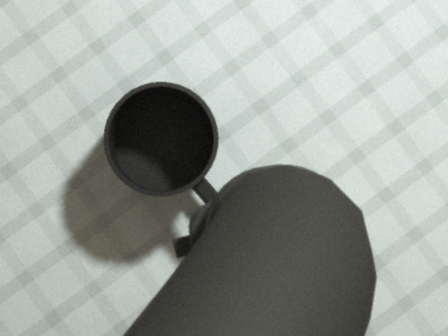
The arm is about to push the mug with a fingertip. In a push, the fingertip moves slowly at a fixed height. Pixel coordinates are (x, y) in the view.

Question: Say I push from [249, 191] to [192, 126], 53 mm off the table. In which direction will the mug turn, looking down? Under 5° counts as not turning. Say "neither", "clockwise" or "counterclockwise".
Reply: counterclockwise
